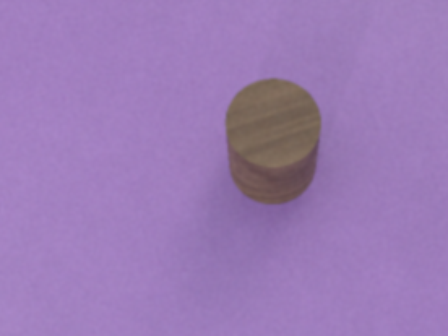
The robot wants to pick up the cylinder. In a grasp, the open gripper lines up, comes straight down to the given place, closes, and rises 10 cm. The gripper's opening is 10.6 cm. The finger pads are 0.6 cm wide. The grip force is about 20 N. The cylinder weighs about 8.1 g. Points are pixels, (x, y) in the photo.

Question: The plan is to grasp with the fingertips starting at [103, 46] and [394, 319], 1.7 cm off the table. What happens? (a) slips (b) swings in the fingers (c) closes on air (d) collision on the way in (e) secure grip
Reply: a
